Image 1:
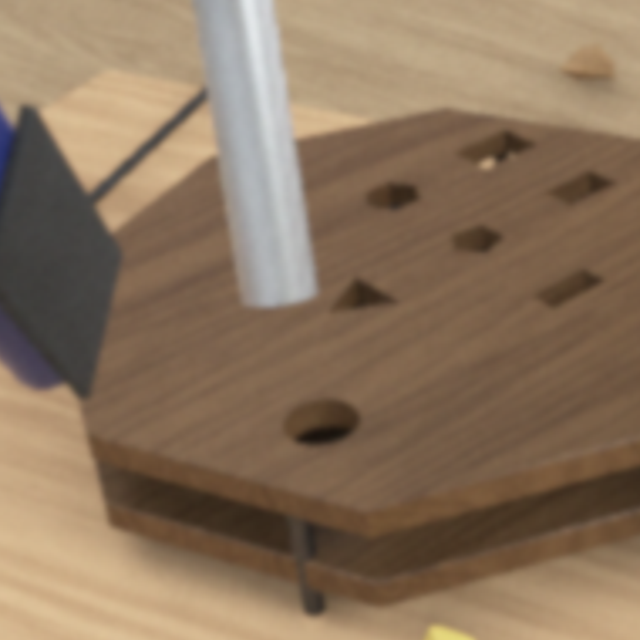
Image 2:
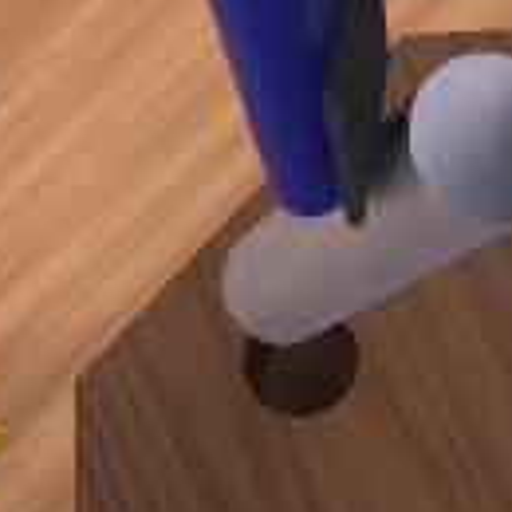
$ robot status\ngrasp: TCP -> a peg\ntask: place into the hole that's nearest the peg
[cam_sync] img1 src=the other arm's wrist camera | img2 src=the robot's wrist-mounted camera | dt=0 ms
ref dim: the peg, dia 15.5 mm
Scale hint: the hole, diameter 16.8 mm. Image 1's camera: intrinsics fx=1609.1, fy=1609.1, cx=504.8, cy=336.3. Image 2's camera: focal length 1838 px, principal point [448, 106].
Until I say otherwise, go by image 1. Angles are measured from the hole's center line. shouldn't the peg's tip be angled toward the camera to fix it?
no

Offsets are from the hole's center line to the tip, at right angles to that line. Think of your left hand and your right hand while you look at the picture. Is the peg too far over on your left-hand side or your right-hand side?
It's too far over on the left-hand side.

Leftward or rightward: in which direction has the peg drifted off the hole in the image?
Leftward
